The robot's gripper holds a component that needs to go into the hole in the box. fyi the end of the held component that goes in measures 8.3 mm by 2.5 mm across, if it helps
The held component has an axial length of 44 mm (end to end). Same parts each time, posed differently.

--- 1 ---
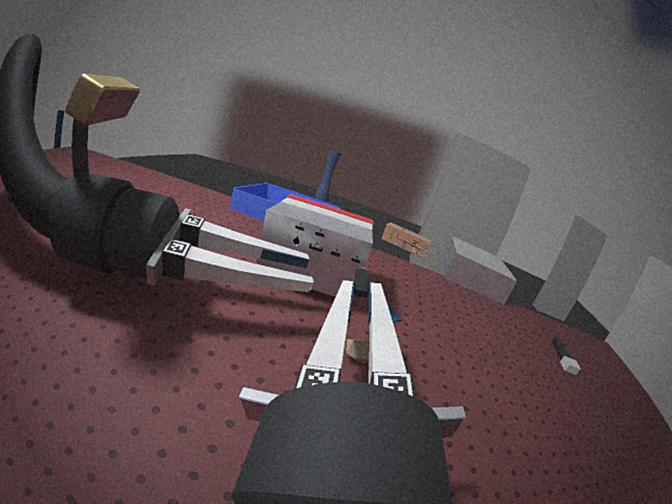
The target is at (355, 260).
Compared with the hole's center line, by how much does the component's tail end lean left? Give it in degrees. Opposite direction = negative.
0
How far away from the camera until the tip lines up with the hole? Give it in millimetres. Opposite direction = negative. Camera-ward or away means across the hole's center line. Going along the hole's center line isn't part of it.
-2.4
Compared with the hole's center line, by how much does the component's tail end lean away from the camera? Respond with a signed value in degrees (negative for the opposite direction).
0
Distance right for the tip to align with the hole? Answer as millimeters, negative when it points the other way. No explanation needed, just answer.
-6.6
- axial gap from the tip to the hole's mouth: 10.8 mm

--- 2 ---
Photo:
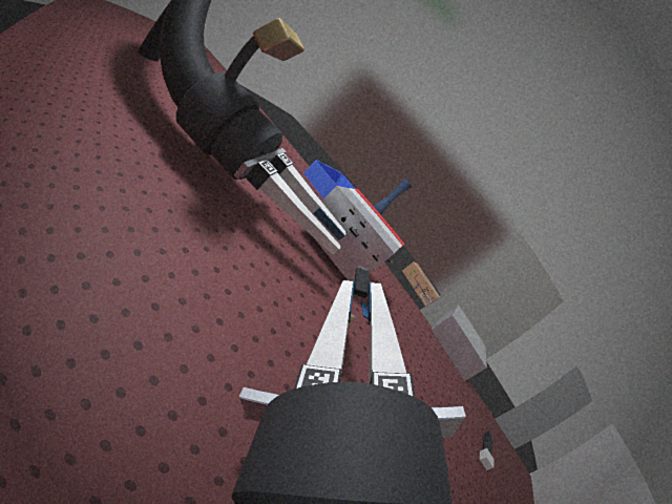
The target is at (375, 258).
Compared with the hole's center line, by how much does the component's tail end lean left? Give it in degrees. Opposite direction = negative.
-14
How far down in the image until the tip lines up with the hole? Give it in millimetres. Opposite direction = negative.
2.9
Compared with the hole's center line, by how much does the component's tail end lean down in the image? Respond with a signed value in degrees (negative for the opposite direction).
11
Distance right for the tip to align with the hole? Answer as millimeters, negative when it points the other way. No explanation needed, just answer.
-3.0
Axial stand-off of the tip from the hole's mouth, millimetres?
Can't tell exactly at this size: roughly 39 to 70 mm. A closer look would settle it.

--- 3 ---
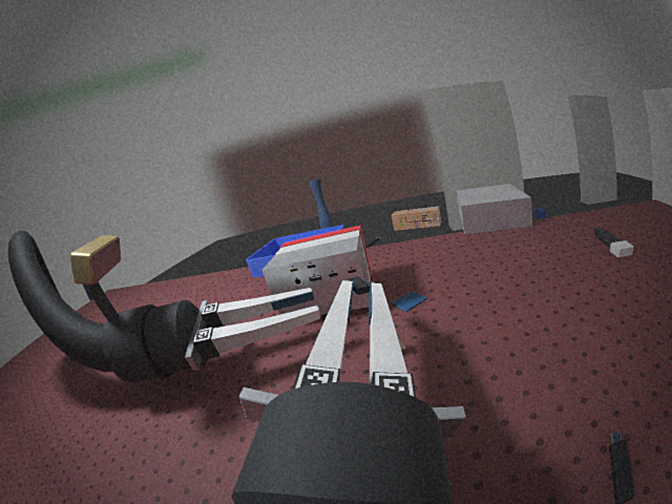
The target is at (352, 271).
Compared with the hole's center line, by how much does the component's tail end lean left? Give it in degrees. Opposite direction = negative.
-12
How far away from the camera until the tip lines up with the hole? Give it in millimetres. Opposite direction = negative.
3.4
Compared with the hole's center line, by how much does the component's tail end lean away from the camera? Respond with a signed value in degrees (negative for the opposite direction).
-17
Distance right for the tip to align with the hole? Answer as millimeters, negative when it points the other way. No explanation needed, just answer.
-0.9
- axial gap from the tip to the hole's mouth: 23.8 mm
